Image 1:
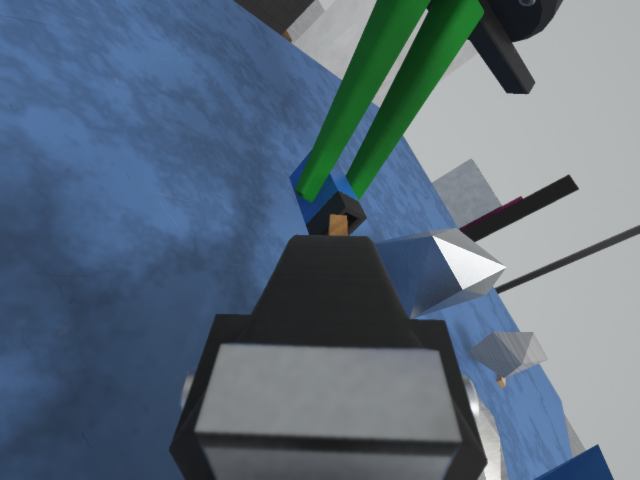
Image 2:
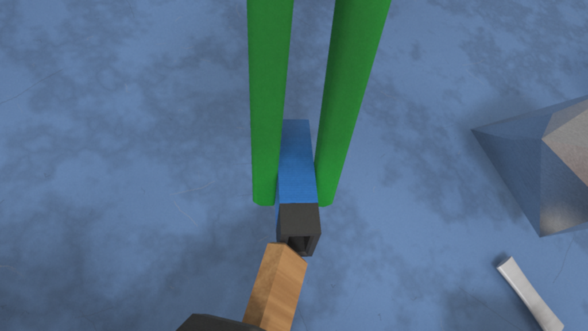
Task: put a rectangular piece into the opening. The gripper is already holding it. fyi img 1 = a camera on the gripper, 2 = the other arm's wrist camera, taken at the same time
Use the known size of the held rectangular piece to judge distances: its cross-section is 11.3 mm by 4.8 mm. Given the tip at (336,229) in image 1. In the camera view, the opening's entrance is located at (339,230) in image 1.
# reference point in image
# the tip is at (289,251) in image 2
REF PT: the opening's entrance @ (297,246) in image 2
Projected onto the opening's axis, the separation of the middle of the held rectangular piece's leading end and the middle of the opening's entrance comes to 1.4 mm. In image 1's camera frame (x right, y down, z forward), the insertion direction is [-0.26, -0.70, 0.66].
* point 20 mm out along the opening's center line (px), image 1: (361,282)
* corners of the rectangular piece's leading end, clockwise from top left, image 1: (332,215), (344,216), (340,243), (329,242)
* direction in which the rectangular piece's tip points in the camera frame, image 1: [0.04, -0.60, 0.80]
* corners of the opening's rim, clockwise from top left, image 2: (289,237), (311,237), (305,254), (285,254)
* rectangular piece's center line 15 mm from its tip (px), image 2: (269,315)
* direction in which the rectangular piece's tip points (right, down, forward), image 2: [0.28, -0.83, 0.48]
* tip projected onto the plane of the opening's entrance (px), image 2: (288,245)
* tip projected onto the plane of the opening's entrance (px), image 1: (335,226)
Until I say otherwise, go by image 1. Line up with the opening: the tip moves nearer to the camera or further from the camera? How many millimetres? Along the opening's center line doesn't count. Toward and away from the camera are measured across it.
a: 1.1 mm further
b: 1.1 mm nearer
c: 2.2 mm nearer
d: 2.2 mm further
d
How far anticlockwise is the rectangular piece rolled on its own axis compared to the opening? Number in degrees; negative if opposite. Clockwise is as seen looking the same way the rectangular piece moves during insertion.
+35
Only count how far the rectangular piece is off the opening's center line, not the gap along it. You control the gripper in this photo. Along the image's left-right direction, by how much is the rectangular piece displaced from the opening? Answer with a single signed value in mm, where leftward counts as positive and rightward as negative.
+0.7 mm
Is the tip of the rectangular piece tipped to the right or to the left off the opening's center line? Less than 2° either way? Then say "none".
right
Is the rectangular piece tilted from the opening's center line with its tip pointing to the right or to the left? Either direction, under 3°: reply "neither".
right
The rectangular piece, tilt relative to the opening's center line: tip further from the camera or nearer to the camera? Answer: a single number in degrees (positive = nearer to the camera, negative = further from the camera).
-15
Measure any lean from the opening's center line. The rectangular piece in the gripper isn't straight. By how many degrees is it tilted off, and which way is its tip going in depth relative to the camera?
15°, tip away from the camera
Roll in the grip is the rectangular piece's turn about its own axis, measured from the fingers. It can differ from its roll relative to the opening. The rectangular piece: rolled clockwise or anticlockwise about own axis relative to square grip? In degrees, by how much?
clockwise, 4°
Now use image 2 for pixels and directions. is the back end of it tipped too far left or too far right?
left
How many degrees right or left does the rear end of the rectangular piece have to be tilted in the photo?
19° right.
